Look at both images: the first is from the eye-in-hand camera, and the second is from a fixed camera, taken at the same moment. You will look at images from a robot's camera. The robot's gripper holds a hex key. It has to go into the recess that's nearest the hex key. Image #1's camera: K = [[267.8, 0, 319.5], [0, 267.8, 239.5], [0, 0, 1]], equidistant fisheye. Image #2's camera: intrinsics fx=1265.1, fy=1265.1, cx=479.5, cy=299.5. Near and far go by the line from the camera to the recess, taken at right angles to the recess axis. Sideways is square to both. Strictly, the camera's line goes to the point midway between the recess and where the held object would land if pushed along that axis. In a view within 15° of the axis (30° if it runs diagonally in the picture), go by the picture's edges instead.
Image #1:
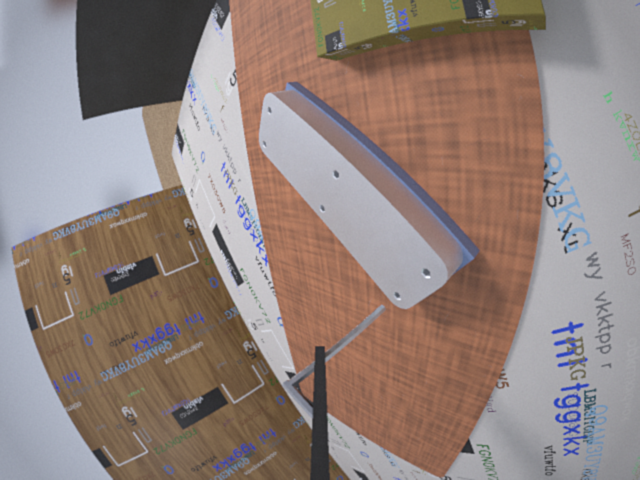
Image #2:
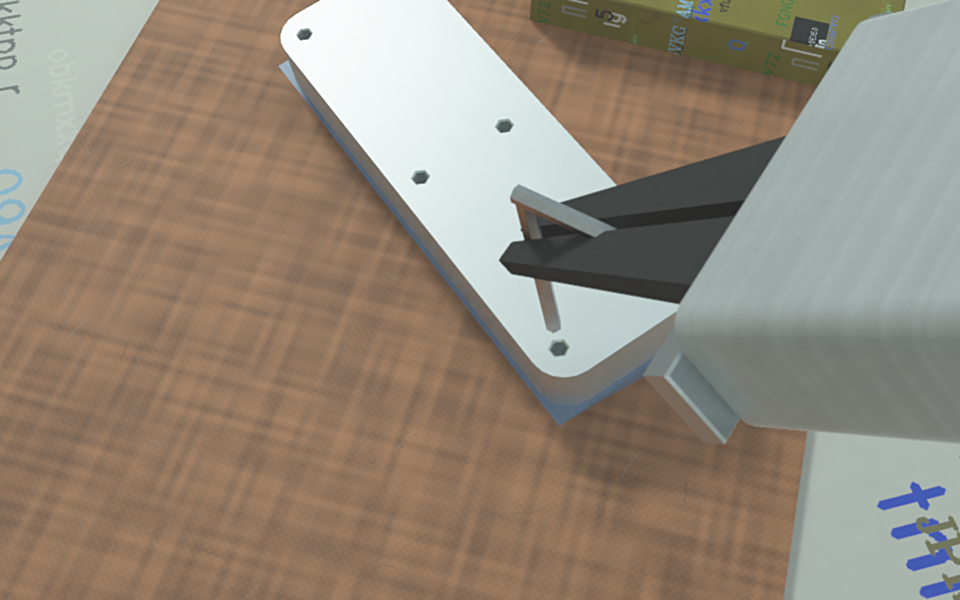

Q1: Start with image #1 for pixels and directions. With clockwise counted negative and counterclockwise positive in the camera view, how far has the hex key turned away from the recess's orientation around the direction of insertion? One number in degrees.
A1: +24°
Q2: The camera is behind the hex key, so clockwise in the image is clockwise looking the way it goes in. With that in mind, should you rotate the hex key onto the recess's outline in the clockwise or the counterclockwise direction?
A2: Rotate it in the clockwise direction.
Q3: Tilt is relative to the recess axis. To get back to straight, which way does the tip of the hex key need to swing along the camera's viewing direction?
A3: Away from the camera
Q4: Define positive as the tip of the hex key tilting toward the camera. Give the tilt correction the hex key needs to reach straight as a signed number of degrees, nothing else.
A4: -3
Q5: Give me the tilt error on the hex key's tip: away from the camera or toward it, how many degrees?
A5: Toward the camera, 3°
